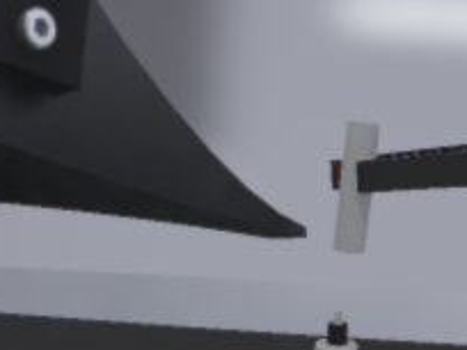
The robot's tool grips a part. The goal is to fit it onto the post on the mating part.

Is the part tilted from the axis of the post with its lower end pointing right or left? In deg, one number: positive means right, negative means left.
-3
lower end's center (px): [348, 251]
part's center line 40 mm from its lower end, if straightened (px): [354, 135]
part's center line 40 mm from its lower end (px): [362, 136]
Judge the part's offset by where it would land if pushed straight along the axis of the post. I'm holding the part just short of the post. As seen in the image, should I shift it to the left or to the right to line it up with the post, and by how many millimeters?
To the left, 2 mm
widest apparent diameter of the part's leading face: 32 px
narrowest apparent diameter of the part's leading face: 4 px
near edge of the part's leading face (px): [348, 253]
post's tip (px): [338, 309]
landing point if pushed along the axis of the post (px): [345, 309]
